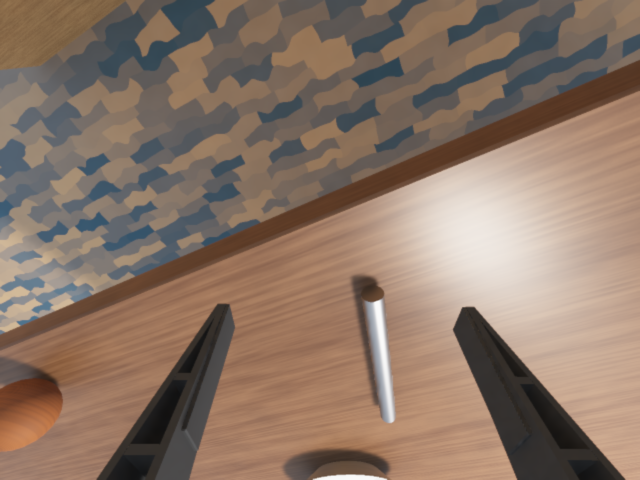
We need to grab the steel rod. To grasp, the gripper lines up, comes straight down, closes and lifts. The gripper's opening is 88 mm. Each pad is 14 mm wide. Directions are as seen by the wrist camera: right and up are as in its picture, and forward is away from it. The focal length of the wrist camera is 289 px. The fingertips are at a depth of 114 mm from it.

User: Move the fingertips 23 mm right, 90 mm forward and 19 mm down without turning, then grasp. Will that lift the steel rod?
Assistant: No.

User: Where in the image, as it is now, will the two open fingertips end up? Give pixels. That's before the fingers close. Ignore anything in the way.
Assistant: (303, 309) and (428, 311)
